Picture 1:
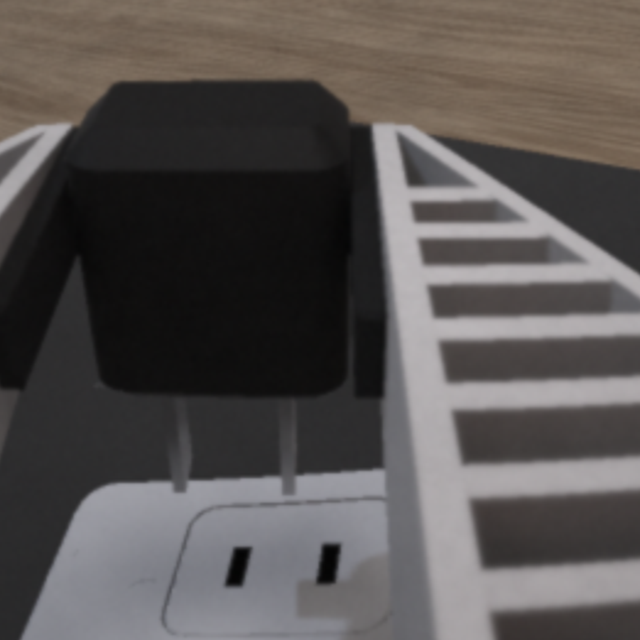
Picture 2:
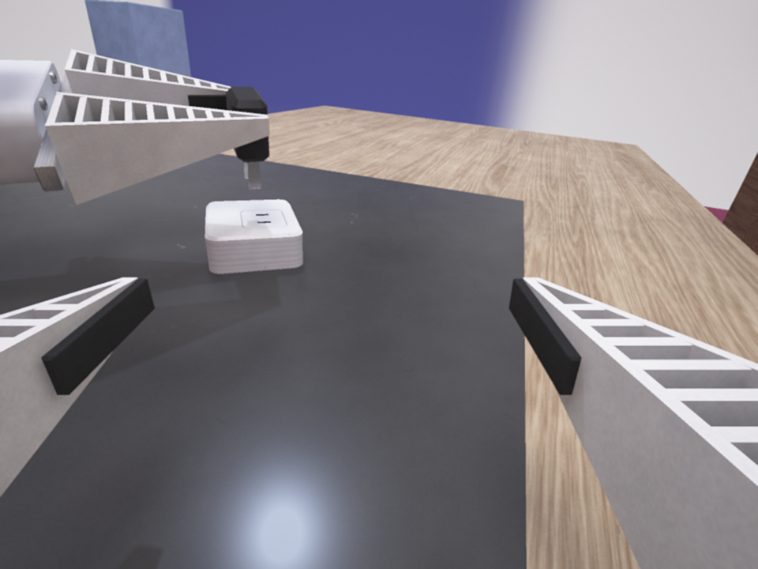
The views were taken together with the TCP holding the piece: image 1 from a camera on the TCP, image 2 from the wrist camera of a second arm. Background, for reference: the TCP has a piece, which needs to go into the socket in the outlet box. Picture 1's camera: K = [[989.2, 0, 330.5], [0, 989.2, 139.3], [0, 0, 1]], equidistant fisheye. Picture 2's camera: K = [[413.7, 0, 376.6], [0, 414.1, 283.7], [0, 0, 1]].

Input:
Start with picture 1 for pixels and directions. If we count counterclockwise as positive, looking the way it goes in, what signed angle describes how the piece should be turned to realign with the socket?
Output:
-6°
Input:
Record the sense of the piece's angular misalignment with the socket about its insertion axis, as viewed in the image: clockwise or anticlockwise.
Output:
anticlockwise
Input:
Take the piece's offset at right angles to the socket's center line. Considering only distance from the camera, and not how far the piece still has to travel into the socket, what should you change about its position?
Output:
Move it farther from the camera
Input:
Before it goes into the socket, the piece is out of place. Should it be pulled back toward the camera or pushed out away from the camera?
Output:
Pushed out
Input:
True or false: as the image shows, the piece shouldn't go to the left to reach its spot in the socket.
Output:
True
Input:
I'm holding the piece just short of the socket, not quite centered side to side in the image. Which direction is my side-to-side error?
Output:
Leftward.
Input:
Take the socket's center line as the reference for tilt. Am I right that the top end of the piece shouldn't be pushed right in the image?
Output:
Yes
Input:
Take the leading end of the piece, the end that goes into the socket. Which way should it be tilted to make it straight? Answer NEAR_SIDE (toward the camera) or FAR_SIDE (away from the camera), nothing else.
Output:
NEAR_SIDE
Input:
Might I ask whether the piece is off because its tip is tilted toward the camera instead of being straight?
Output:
No
